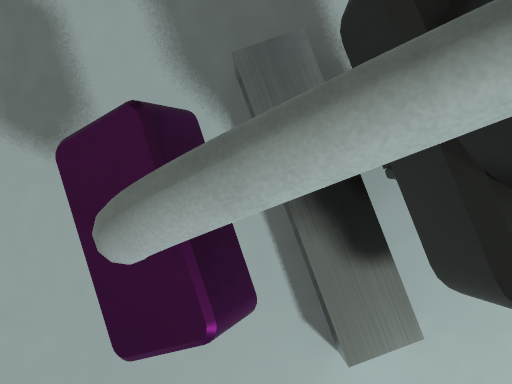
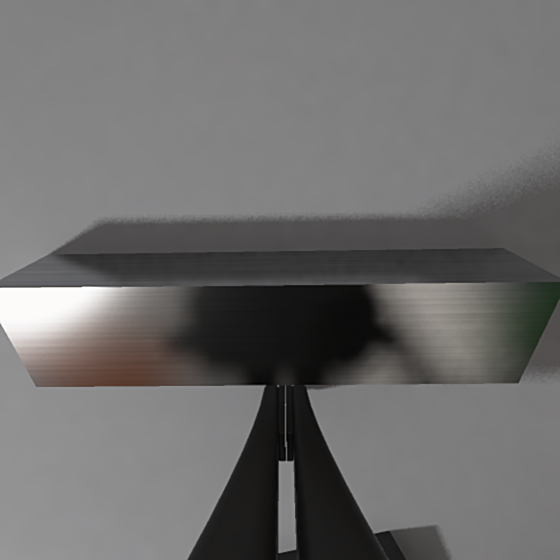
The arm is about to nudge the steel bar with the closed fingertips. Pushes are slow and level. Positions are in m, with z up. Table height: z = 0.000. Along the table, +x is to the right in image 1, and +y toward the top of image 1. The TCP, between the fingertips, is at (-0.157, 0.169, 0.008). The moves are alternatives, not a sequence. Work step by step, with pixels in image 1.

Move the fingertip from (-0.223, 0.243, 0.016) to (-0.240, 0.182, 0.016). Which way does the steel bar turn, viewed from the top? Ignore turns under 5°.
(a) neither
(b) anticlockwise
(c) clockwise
Center of mass: (321, 193)
Path: (257, 2) to (219, 128)
Looking along the push, its line passes 0.053 m right of the center of mass.
Pushing on the right turns it counterclockwise.
Answer: b

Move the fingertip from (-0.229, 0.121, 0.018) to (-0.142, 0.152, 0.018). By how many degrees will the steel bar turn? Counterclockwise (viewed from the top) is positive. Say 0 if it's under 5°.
Center of mass: (321, 193)
Path: (243, 264) to (437, 193)
Looking along the push, its line passes 0.018 m right of the center of mass.
Pushing on the right turns it counterclockwise.
Answer: 49
